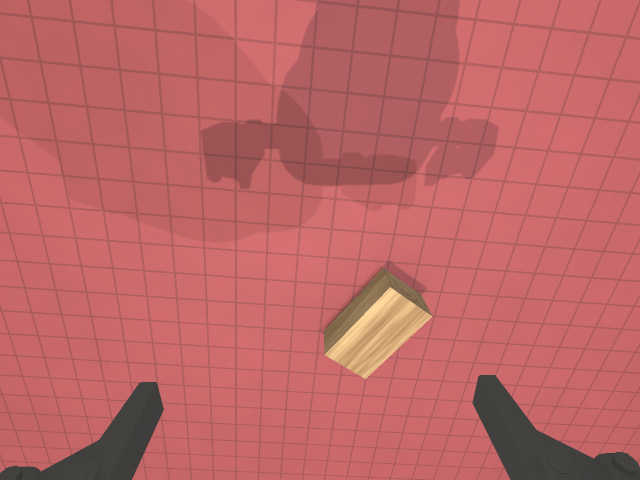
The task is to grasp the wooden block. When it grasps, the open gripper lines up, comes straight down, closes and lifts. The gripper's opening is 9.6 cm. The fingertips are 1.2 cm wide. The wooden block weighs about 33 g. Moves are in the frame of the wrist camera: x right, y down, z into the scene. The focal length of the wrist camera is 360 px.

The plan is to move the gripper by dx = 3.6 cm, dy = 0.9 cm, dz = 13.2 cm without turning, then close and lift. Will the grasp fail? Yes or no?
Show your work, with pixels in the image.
Open fingertips: (302, 324) and (444, 321)
Their height above the table: 1.2 cm
Way in: clear.
The fingers overlap it by 1.3 cm from their tips.
Width at the pads: 4.7 cm
Once gripped, the pads press on it about 20° from head-on.
Weight: about 33 g
Center of mass: (374, 324), 0.0 cm horizontally from the middle of where it's gripped
The pads can hold that.
Answer: No
